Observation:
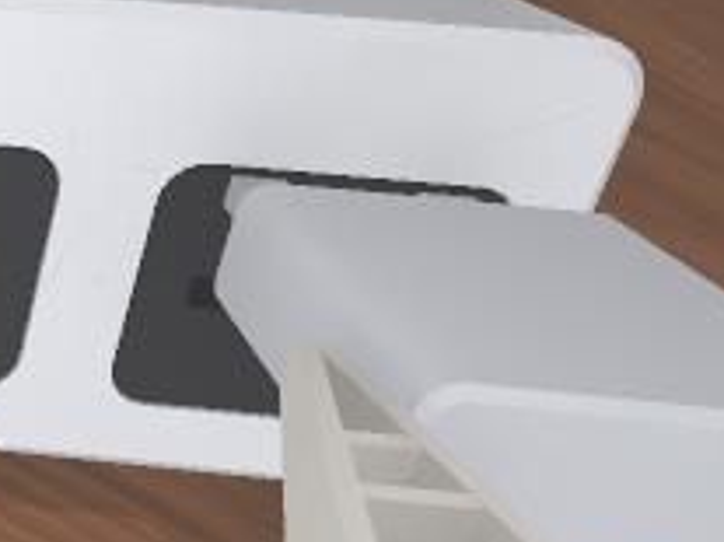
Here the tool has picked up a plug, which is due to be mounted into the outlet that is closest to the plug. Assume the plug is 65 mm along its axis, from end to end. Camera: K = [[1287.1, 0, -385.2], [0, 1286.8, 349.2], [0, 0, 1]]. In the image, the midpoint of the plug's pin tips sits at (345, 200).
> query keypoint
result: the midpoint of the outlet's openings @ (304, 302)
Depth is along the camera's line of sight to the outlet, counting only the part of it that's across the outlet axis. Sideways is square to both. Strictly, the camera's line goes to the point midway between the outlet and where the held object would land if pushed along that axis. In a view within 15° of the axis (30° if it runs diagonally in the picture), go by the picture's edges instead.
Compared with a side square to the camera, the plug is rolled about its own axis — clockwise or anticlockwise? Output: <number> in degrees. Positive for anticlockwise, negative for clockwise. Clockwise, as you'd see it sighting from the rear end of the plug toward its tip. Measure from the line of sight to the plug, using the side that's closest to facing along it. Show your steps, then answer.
Across its tip, its midline runs from (339, 215) to (350, 184)
Square to the camera, that would run from (331, 211) to (359, 188)
So it's rolled about 35° anticlockwise
=> +35

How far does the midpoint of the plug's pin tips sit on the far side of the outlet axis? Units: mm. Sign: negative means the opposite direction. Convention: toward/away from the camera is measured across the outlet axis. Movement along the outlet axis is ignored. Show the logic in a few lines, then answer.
Tip at (345, 200), outlet at (304, 302)
Gap along the axis ≈ 1.2 mm
Pushed straight in, it lands at (341, 196)
Its miss has a component of 63.2 px nearer to the camera
Scale that way ≈ 7.06 px/mm
Offset = 63.2 / 7.06 = 9.0 mm
=> -9.0

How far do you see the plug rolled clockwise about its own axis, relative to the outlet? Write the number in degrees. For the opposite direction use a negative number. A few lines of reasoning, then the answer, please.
Across its tip, its midline runs from (339, 215) to (350, 184)
Matched to the outlet, that would run from (339, 215) to (350, 184)
So it's rolled about 0°
=> 0

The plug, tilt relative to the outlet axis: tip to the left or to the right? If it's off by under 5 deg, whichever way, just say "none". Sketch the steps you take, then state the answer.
Tip at (345, 200)
50 mm back along its center line: (560, 401)
If it were straight, that would be at (564, 401)
The difference has a component of 2.8 px to the left
At about 12.89 px/mm, that's 2.8 / 12.89 = 0.2 mm
Its rear end leans asin(0.2 / 50) = 0° that way
=> none

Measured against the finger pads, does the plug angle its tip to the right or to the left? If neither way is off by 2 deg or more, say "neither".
neither

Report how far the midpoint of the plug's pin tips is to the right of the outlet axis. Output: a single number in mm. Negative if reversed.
+11.5

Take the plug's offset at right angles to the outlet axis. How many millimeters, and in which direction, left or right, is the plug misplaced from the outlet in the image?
11.5 mm, right

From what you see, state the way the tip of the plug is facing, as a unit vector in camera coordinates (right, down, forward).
[0.12, -0.46, 0.88]

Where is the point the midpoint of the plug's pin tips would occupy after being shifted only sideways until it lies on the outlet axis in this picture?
(307, 306)

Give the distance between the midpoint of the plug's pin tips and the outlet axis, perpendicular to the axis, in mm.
14.6 mm
